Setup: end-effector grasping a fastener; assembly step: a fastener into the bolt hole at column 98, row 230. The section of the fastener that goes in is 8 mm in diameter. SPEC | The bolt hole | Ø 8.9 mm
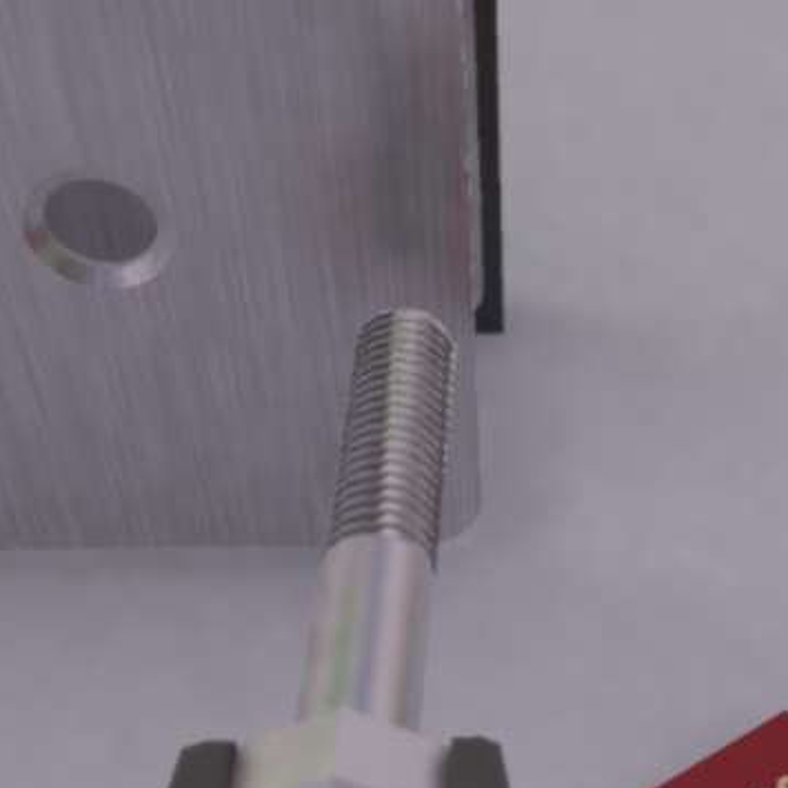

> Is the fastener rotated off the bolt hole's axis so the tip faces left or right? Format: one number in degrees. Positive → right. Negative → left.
3
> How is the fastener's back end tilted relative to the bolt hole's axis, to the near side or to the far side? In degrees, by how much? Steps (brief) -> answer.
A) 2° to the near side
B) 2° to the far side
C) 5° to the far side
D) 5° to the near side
Tip at (406, 345)
30 mm back along its center line: (371, 621)
If it were straight, that would be at (391, 650)
The difference has a component of 23.8 px to the near side
At about 9.3 px/mm, that's 23.8 / 9.3 = 2.6 mm
Its back end leans asin(2.6 / 30) = 5° that way, so its tip points to the far side
Final answer: D
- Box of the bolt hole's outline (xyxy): [40, 185, 156, 273]
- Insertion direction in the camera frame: [-0.02, -0.75, 0.67]
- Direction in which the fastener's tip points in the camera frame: [0.02, -0.68, 0.73]
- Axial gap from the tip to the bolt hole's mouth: 6.8 mm
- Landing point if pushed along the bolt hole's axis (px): (409, 288)
